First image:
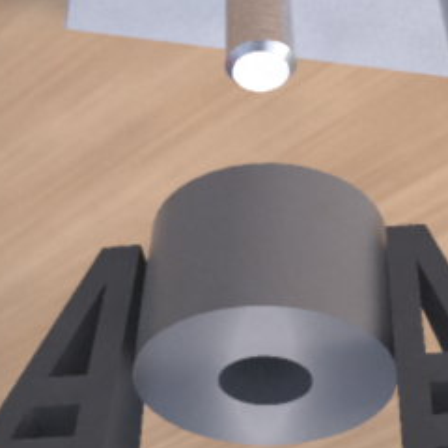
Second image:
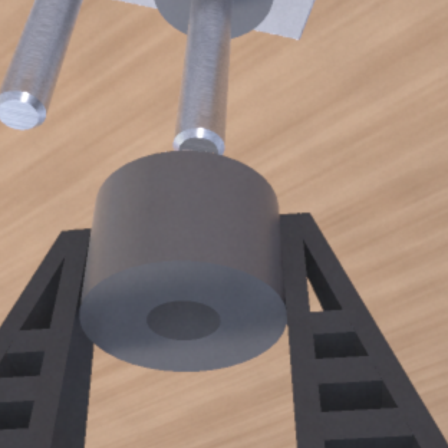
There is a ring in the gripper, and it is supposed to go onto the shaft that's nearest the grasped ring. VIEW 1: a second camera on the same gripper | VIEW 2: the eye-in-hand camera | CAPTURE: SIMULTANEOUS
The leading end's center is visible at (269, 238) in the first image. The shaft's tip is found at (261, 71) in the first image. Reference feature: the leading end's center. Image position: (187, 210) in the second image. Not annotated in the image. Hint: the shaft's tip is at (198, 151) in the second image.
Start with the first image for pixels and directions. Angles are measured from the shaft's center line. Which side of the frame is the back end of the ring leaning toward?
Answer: Left
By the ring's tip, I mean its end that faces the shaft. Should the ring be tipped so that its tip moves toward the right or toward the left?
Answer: Its tip should move toward the left.
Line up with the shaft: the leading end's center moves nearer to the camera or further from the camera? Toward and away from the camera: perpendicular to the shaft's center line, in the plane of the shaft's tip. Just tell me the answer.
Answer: Nearer
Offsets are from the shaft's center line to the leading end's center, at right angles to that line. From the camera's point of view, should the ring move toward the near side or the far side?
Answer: Toward the near side.
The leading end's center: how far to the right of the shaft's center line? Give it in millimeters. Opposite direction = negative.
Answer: 0
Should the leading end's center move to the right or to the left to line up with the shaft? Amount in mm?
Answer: 0 mm
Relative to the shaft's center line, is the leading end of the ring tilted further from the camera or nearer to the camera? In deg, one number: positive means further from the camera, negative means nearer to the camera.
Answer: 2
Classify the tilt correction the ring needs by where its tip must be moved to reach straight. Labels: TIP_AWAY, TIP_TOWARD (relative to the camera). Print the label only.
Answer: TIP_TOWARD
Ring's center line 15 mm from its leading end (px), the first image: (266, 356)
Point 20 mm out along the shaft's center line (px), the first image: (265, 203)
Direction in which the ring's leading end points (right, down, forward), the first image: [0.00, -0.64, 0.77]
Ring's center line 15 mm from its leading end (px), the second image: (184, 301)
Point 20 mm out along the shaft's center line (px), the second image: (189, 246)
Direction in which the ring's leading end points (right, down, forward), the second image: [0.00, -0.64, 0.77]
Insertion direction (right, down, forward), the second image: [0.05, -0.61, 0.79]
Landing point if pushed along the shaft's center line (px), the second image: (196, 119)
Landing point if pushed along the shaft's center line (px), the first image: (264, 111)
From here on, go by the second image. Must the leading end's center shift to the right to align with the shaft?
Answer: Yes
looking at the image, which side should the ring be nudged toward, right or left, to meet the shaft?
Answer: right
